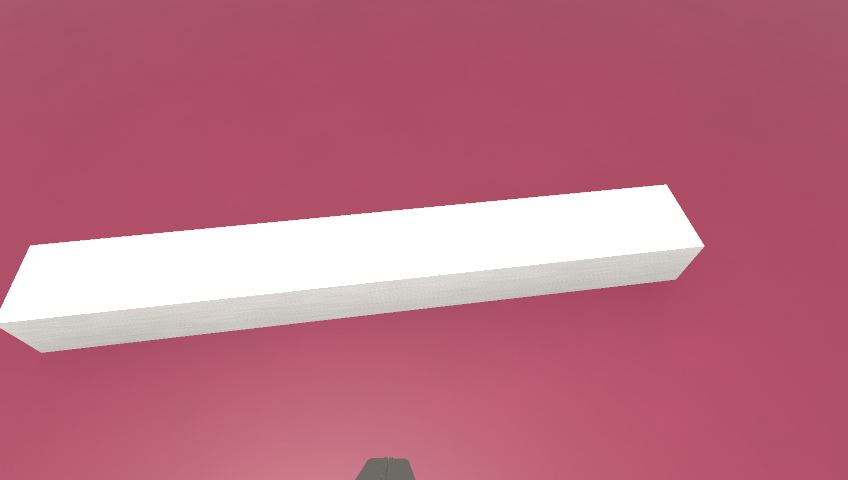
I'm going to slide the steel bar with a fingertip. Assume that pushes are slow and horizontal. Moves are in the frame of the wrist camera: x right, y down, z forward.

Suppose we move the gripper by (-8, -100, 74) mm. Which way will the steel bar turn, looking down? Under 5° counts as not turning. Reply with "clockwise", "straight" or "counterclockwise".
counterclockwise

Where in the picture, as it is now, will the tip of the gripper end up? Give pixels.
(384, 176)

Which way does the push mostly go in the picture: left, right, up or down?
up

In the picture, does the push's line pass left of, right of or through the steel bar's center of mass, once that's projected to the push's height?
Right of it

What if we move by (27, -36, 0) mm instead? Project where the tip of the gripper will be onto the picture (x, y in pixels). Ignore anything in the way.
(476, 347)
